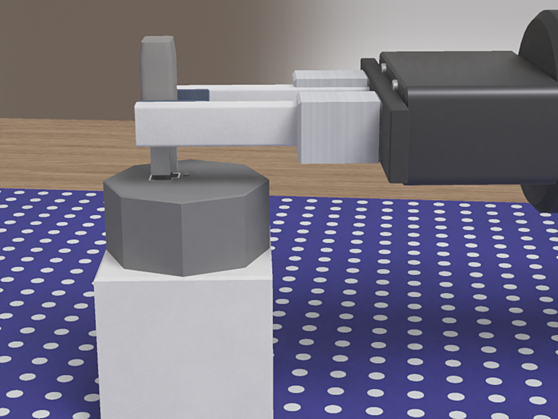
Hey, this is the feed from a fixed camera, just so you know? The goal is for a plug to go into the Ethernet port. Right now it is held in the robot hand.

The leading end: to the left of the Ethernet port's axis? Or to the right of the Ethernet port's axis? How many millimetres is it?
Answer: 0.0 mm
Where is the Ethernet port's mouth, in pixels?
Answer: (162, 175)
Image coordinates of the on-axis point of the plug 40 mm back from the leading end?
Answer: (158, 58)
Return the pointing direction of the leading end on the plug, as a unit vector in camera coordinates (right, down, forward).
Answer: [0.00, 0.96, 0.29]
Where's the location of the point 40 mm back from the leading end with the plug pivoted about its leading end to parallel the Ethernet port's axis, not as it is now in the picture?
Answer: (158, 58)
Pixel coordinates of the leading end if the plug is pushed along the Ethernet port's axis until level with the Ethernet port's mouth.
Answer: (162, 175)
